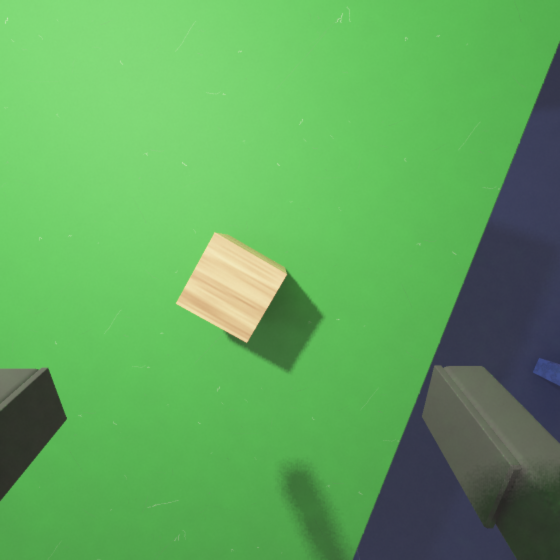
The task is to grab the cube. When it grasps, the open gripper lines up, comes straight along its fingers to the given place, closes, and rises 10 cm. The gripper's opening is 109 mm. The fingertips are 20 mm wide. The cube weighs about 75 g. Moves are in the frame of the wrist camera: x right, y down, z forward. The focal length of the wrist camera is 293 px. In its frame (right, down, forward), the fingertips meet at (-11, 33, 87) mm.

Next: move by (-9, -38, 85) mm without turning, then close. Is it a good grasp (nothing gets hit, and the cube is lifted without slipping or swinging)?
No.

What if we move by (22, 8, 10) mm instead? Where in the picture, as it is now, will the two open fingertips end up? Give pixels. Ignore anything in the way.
(149, 406) and (478, 404)

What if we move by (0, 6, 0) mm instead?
(59, 414) and (427, 411)

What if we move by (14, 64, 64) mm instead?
(179, 471) and (391, 469)
